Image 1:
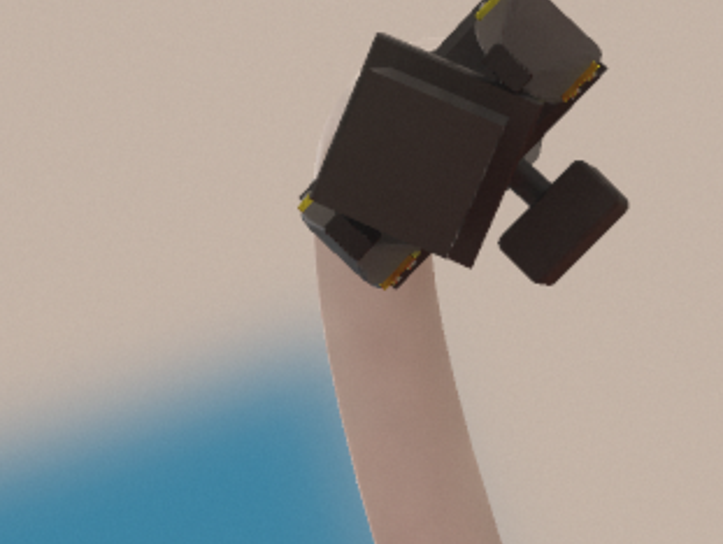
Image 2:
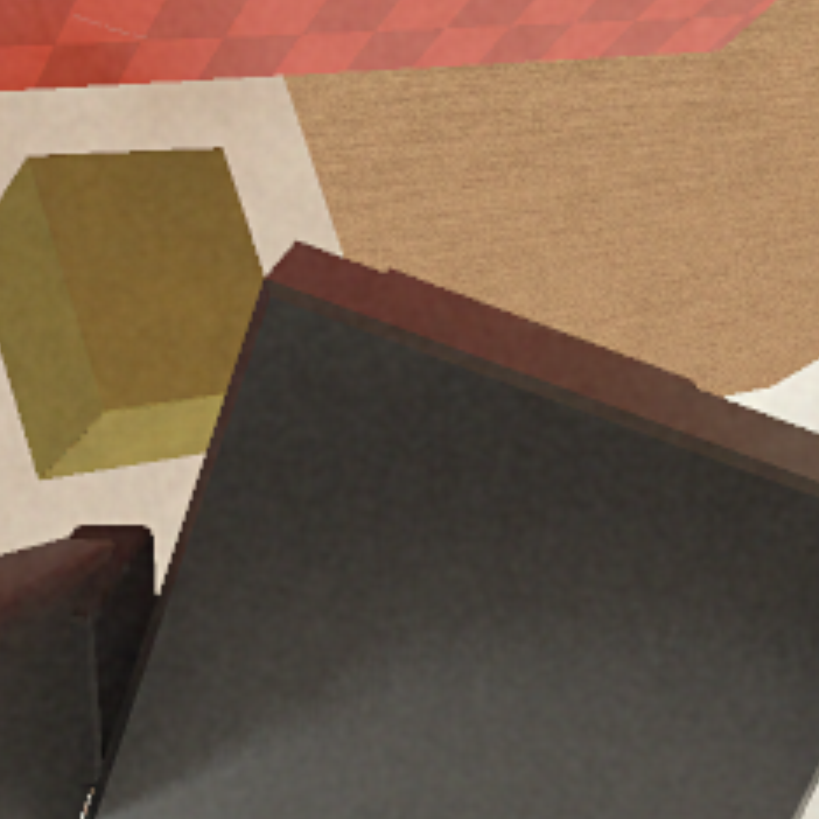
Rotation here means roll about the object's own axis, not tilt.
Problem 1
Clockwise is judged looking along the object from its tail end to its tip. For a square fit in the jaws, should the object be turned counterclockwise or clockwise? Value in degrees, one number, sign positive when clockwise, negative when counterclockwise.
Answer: -20

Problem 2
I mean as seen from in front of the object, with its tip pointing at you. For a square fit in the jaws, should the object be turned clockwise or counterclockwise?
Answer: Clockwise

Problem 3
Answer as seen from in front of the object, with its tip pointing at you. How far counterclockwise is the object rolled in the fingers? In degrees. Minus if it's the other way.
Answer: +20

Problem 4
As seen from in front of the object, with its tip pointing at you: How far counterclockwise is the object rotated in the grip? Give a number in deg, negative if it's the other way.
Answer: +20
